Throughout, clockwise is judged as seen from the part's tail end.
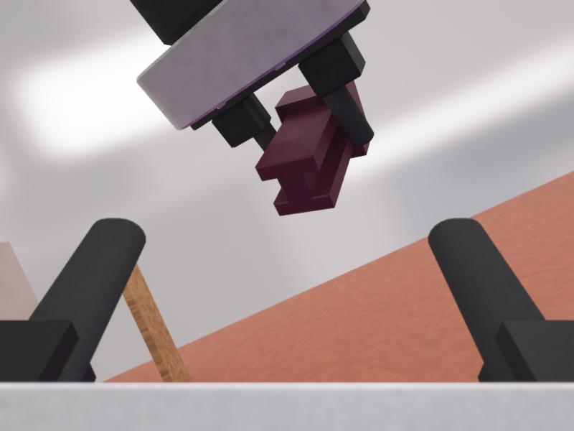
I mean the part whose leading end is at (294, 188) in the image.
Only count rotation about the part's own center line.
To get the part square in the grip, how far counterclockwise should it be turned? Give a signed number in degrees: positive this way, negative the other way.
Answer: -13
